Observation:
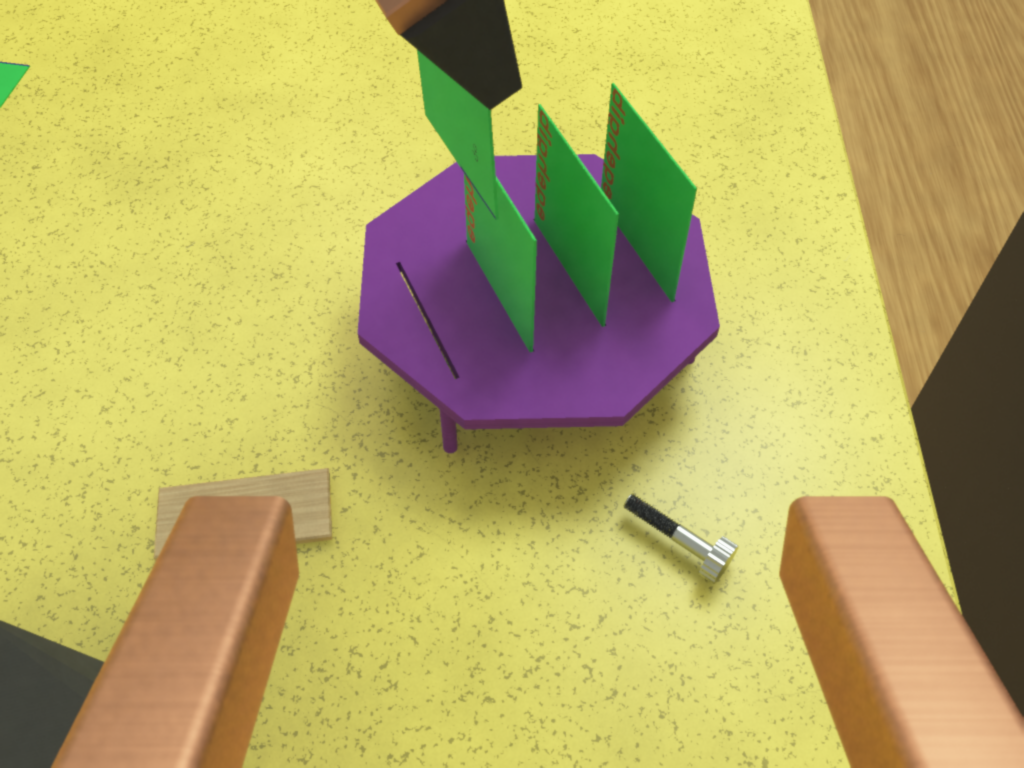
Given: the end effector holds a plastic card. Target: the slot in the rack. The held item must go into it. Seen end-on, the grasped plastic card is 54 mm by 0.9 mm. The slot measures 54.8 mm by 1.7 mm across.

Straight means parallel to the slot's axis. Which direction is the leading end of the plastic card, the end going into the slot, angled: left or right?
right
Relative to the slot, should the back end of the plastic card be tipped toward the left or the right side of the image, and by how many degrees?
Toward the right side, 2 degrees
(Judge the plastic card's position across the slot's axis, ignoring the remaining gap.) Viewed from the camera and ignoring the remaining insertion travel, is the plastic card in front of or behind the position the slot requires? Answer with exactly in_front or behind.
behind
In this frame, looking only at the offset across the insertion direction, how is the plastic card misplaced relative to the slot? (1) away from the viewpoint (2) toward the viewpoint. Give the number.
1
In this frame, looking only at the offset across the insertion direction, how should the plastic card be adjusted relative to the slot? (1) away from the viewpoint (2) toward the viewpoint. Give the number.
2
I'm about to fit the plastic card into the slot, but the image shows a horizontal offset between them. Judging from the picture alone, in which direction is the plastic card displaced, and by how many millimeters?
Right, 14 mm.
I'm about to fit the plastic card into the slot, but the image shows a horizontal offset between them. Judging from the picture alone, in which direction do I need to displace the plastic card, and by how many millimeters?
Left, 14 mm.
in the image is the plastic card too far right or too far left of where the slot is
too far right
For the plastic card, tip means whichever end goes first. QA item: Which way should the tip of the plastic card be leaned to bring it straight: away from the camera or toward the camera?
The tip should be leaned 5° away from the camera.
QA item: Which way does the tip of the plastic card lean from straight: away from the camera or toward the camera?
The tip leans 5° toward the camera.
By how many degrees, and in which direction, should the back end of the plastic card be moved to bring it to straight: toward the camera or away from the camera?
5°, toward the camera
